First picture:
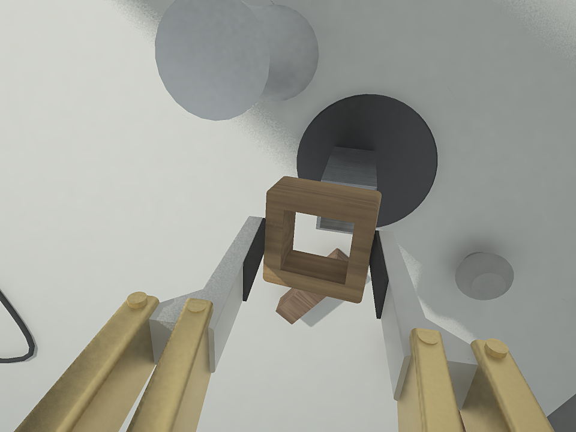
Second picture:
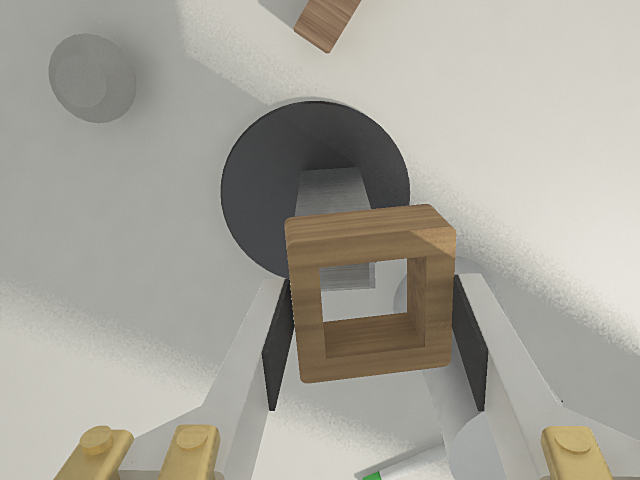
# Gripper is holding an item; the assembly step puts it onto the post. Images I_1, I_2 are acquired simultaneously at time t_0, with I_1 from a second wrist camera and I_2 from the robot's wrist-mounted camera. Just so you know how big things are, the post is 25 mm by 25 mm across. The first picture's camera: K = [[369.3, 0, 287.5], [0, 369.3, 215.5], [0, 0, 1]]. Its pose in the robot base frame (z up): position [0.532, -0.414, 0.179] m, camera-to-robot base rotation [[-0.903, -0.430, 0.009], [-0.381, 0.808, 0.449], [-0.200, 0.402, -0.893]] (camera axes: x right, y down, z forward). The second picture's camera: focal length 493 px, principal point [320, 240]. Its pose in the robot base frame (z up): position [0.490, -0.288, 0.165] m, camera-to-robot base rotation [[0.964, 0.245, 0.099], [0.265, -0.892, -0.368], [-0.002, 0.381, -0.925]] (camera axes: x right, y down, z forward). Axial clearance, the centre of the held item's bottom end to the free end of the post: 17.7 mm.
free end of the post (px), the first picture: [344, 210]
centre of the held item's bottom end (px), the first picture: [325, 228]
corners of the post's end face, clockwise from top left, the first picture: [324, 186], [371, 192], [364, 234], [319, 227]
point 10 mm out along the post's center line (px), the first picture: [343, 219]
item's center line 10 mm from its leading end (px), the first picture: [319, 239]
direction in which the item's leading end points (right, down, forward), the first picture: [0.30, -0.38, 0.88]
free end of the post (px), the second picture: [335, 258]
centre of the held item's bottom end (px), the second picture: [361, 277]
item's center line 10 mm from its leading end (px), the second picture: [368, 294]
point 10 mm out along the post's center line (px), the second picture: [336, 272]
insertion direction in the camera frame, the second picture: [0.00, -0.38, 0.92]
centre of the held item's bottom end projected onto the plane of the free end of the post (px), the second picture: [357, 252]
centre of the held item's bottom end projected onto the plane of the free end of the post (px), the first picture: [329, 212]
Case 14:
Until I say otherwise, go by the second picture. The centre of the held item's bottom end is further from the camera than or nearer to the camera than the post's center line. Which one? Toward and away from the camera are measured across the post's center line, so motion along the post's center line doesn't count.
nearer
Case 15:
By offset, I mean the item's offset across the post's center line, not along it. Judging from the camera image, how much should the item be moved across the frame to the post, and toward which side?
7 mm toward the left
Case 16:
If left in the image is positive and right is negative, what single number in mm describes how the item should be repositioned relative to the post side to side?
+7 mm
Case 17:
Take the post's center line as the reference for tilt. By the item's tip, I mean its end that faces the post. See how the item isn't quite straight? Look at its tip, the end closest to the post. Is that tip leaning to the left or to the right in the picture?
Left
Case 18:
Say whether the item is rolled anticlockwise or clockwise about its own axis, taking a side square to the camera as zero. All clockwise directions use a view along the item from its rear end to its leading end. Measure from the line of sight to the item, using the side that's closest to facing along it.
clockwise
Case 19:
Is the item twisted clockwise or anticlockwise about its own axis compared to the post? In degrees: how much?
0 degrees
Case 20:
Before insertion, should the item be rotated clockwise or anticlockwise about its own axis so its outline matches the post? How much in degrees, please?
0 degrees
